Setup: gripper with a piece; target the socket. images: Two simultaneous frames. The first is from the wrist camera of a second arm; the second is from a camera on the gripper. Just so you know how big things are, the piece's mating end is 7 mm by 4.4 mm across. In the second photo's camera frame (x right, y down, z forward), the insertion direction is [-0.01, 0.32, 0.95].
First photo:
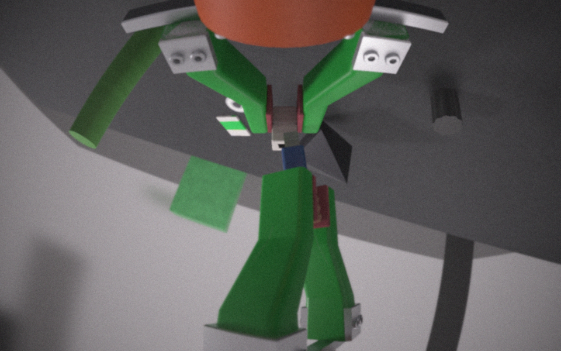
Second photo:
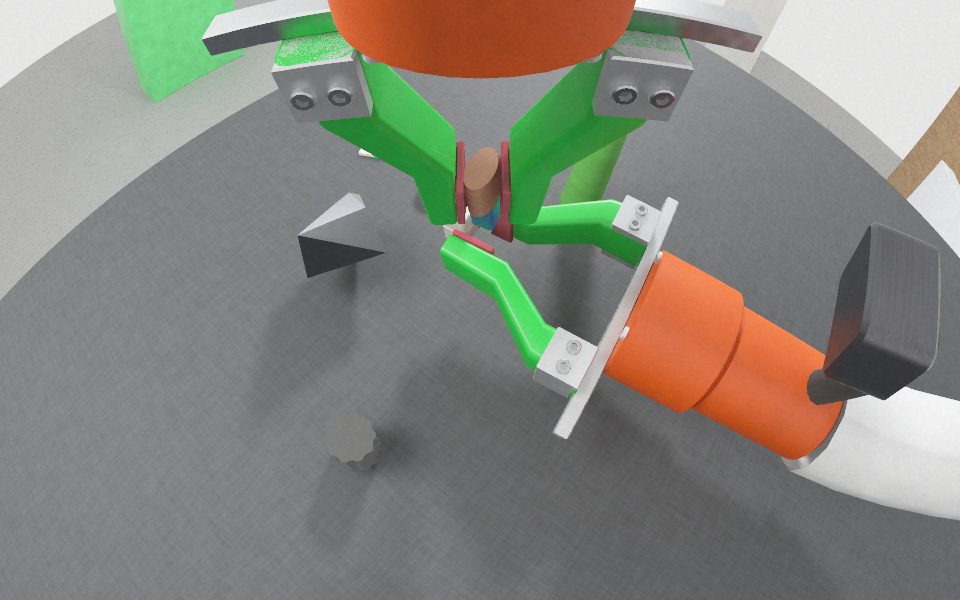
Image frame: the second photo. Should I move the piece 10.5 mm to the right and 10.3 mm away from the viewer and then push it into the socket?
Not yet. That move goes the wrong way. Swing the piece's rear end 4° to the right and 5° away from the viewer, pivoting on its tip. Turn it 7° clockwise, as seen from its rear end. Move the piece 10.5 mm to the left and 10.3 mm away from the viewer. Then slide it straight in.
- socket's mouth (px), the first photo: (284, 146)
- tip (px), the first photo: (290, 134)
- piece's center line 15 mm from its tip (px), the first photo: (294, 161)
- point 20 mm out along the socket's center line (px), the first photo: (284, 181)
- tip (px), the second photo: (488, 225)
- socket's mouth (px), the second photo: (460, 205)
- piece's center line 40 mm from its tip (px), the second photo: (481, 173)
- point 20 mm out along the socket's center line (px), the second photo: (458, 177)
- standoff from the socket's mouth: 1.2 mm
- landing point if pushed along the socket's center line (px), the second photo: (488, 226)
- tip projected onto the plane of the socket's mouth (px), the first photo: (290, 131)
